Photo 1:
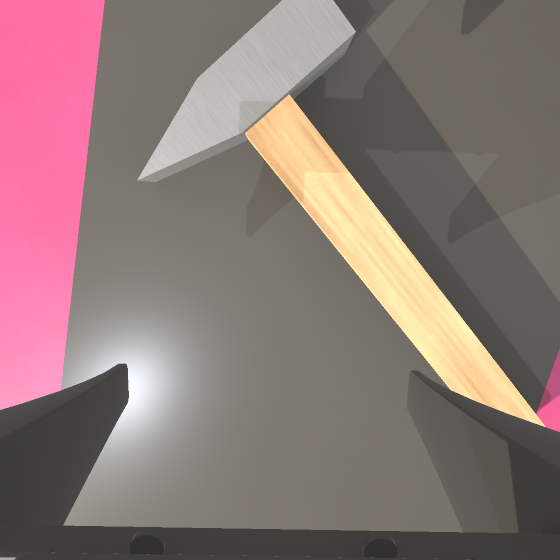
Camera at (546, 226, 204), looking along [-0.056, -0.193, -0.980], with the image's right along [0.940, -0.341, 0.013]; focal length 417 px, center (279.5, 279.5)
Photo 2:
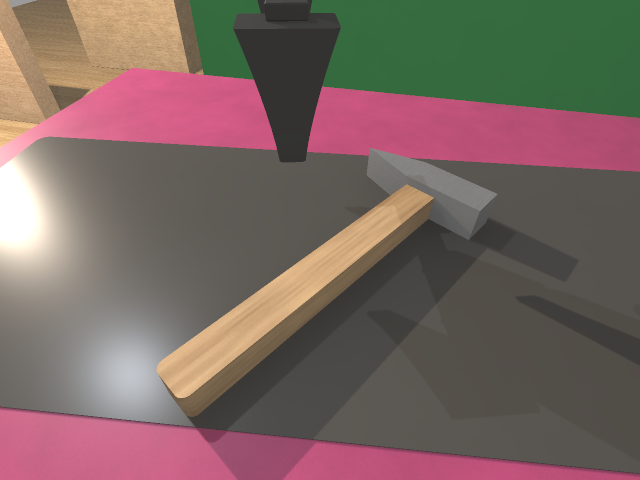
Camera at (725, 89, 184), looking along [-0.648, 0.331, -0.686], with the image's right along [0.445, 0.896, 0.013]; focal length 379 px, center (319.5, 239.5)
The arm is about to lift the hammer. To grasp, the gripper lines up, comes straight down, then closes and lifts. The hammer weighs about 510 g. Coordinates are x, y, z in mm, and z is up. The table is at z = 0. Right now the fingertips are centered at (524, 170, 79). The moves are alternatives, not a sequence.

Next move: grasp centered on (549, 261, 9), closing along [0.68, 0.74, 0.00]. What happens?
A finger hits the hammer on the way in.

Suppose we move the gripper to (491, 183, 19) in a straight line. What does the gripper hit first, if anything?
Nothing

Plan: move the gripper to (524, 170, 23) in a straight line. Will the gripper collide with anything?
No.

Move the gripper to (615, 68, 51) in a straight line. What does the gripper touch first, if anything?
Nothing
